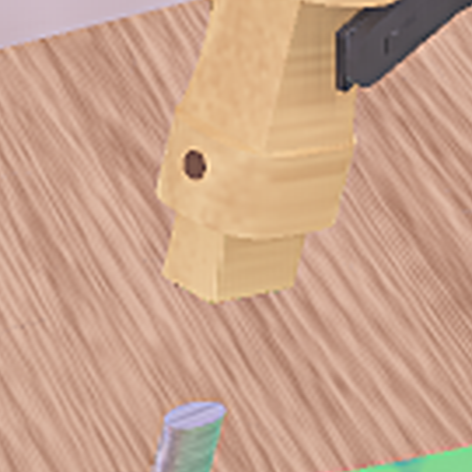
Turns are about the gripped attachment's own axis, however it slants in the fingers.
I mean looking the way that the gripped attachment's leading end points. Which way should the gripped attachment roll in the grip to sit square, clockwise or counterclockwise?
Counterclockwise
